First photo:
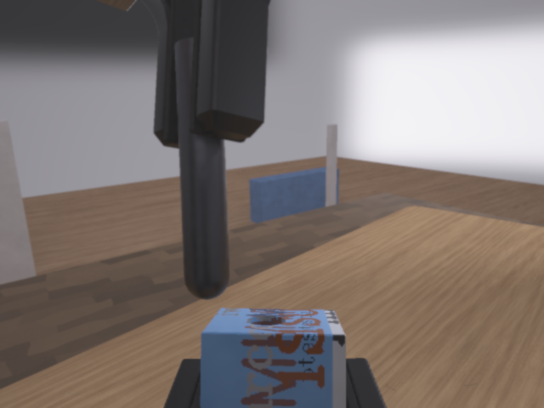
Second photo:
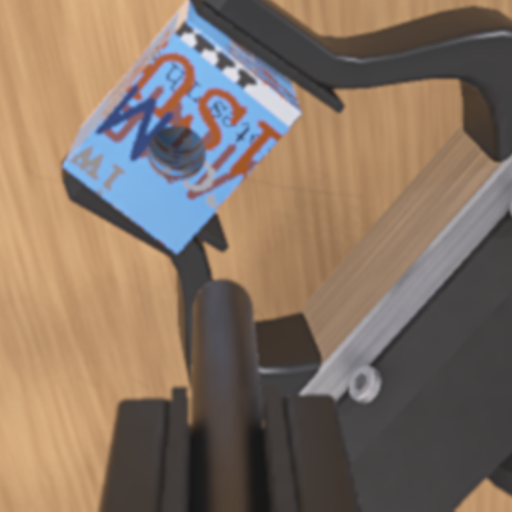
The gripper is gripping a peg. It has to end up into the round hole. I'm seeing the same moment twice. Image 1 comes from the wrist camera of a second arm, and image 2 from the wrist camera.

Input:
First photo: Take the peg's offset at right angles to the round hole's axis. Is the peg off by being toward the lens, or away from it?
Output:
Toward the lens, 12 mm.
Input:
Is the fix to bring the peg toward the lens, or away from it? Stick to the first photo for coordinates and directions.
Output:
Away from the lens, 12 mm.
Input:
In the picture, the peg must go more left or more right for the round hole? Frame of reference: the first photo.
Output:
More right
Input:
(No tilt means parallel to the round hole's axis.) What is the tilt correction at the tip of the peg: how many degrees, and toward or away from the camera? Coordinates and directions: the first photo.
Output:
2° toward the camera
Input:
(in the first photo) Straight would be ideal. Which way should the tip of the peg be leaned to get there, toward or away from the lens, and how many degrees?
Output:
Toward the lens, 2°
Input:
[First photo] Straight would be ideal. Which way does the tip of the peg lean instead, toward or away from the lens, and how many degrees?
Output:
Away from the lens, 2°
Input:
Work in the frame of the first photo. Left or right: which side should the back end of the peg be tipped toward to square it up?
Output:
Right
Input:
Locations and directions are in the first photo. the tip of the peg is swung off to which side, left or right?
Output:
right
